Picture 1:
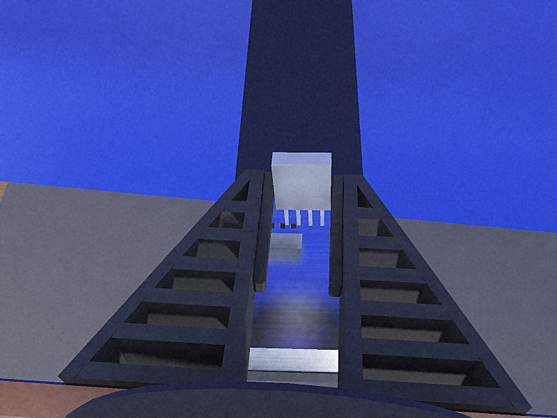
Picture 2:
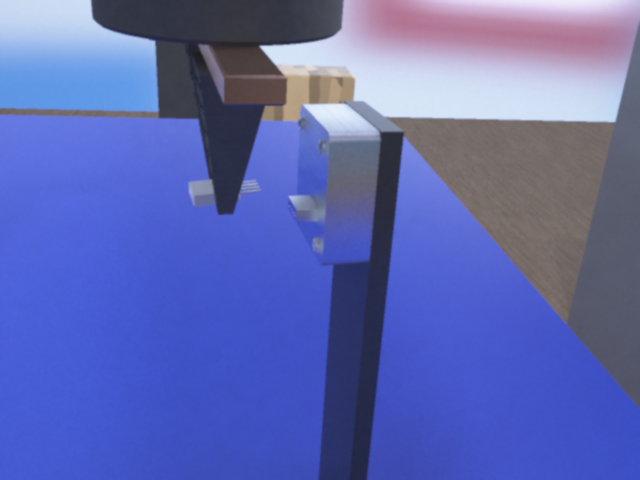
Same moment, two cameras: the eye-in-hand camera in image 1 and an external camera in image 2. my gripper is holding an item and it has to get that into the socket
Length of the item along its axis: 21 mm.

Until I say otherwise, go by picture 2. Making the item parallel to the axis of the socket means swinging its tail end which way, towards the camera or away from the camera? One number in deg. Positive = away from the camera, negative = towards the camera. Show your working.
If it were straight, the item would be seen about 81° from end-on
It's seen about 79° from end-on
Its tail end leans 81 - 79 = 2° towards the camera, so its leading end points away from the camera
So: 2

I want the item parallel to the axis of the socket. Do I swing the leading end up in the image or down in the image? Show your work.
Leading end at (258, 186)
20 mm back along its center line: (193, 194)
If it were straight, that would be at (192, 188)
The difference has a component of 5.6 px down in the image
At about 3.33 px/mm, that's 5.6 / 3.33 = 1.7 mm
Its tail end leans asin(1.7 / 20) = 5° that way, so its leading end points up in the image
So: down

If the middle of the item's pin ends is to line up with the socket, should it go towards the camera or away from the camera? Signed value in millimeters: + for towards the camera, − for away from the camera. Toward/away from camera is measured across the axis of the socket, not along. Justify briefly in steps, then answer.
Picture 2: leading end at (258, 186), socket at (292, 208)
Picture 1: leading end at (304, 224), socket at (277, 225)
Let g be the gap along the axis, d the offset away from picture 2's camera, and s the offset downward in picture 2
s ≈ -7.4 mm
In picture 2 it looks 10.0 mm out along the axis: 0.98 g + 0.2 d = 10.0
In picture 1 it looks 5.9 mm across the axis (right is positive): 0.95 d - 0.31 s = 5.9
Solving: g = 9.4 mm, d = 3.8 mm
So: 3.8

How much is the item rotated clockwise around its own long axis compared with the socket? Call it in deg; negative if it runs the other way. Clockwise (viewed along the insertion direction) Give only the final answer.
2

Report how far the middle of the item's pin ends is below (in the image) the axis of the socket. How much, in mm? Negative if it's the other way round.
-7.4

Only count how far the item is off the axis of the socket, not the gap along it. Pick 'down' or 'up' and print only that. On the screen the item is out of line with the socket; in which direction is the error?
up
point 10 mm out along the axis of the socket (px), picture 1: (276, 201)
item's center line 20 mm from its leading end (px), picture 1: (301, 160)
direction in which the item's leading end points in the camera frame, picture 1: [0.06, 0.62, 0.78]
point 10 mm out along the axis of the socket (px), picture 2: (259, 210)
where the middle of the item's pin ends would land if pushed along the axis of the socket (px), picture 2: (288, 185)
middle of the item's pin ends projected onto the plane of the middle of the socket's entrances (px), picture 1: (303, 246)

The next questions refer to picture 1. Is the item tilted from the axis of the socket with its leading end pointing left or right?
right

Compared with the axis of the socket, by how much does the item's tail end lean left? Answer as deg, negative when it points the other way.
3

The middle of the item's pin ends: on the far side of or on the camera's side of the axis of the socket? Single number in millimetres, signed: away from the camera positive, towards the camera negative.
-5.6

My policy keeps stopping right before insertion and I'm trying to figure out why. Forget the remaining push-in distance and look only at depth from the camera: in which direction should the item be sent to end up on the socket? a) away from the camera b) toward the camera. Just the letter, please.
a
